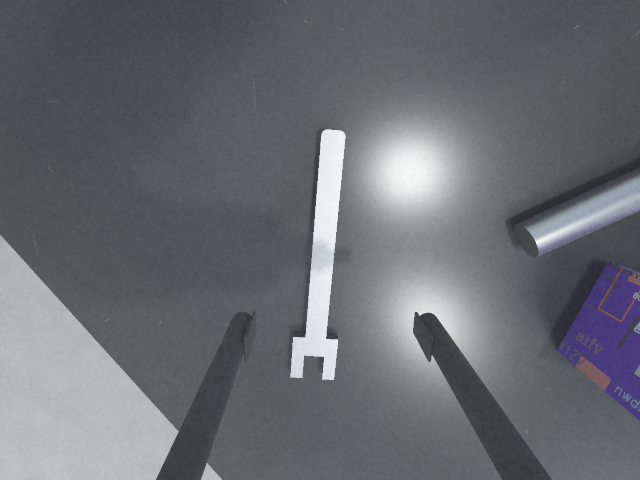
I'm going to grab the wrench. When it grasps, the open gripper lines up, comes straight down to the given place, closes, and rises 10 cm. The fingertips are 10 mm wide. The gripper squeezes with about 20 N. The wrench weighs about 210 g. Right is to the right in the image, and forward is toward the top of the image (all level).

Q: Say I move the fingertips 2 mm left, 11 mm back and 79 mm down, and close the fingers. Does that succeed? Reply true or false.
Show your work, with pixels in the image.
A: Open fingertips: (272, 277) and (376, 278)
Their height above the table: 13 mm
Way in: clear.
Between the pads: nothing. They close 4 mm short of it.
Answer: false

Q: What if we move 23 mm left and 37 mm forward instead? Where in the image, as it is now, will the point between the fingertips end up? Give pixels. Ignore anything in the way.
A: (281, 243)

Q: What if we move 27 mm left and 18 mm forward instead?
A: (274, 285)

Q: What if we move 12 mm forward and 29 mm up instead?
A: (340, 331)

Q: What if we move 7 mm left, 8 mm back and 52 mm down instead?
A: (318, 291)
